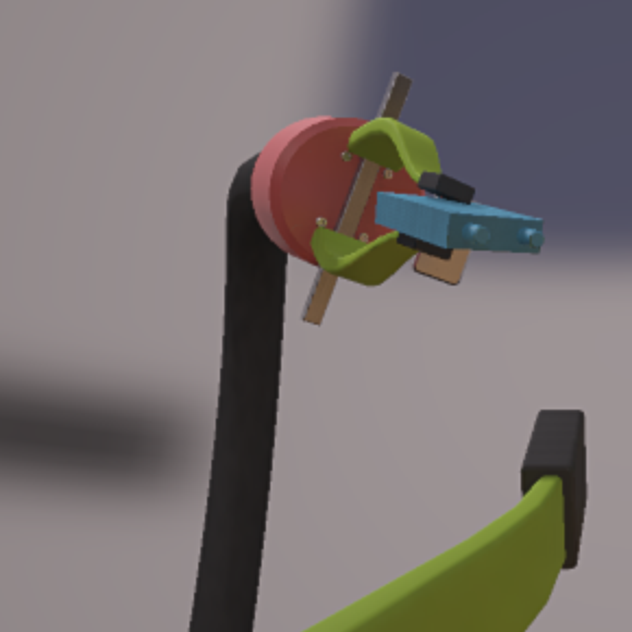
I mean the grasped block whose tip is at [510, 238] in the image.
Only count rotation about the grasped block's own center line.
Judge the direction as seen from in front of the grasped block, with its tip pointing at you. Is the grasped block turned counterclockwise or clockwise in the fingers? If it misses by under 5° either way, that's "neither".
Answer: Counterclockwise
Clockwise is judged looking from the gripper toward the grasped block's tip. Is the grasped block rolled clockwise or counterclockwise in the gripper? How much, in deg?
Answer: 17° clockwise
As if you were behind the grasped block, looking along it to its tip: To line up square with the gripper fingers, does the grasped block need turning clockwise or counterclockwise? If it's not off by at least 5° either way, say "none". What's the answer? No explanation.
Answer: Counterclockwise
